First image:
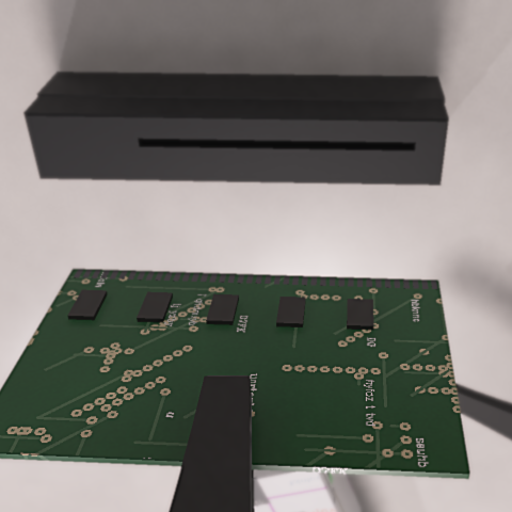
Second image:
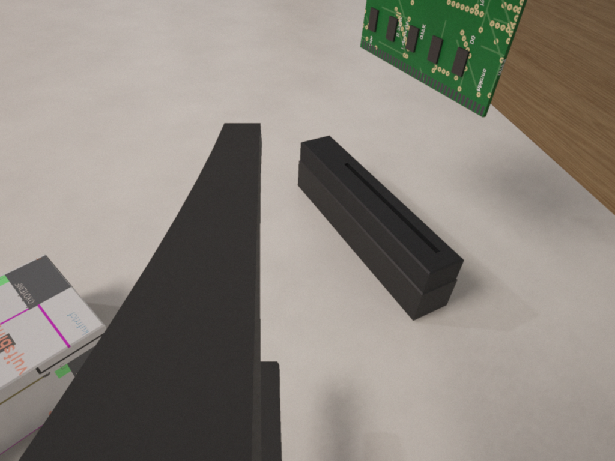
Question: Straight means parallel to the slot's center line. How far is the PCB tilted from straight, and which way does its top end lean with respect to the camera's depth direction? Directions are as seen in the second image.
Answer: 2 degrees, top end away from the camera
